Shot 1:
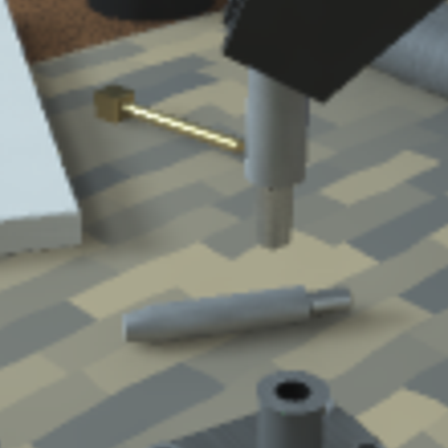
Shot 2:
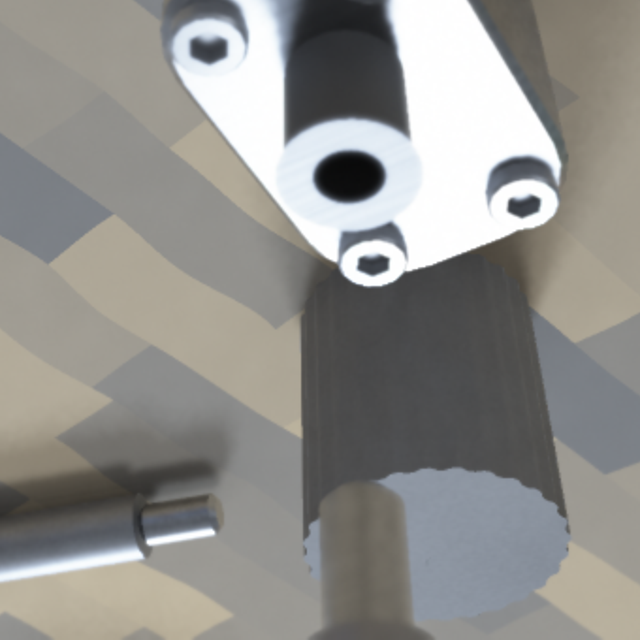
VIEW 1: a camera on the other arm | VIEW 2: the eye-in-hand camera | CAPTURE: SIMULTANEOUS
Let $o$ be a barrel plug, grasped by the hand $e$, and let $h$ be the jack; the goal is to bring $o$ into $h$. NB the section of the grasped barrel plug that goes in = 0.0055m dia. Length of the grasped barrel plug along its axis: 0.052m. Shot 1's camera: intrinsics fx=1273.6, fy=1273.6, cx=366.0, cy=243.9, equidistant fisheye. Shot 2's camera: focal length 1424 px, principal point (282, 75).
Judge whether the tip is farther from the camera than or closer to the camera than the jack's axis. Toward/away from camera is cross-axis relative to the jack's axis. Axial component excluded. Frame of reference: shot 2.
Farther
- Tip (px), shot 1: (272, 243)
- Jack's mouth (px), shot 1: (293, 391)
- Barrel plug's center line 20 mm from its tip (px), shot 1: (277, 116)
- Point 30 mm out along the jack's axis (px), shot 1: (302, 221)
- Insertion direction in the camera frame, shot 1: [-0.07, 0.87, 0.48]
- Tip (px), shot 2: (361, 498)
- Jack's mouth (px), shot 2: (349, 176)
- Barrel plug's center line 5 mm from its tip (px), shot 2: (365, 567)
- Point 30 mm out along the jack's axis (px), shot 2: (367, 511)
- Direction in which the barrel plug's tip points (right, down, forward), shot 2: [0.00, -0.63, 0.78]
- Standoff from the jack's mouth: 26 mm
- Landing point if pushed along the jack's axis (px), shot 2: (347, 214)
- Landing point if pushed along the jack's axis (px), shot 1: (266, 391)

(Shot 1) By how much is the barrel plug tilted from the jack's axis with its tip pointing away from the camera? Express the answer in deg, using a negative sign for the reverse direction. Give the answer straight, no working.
0
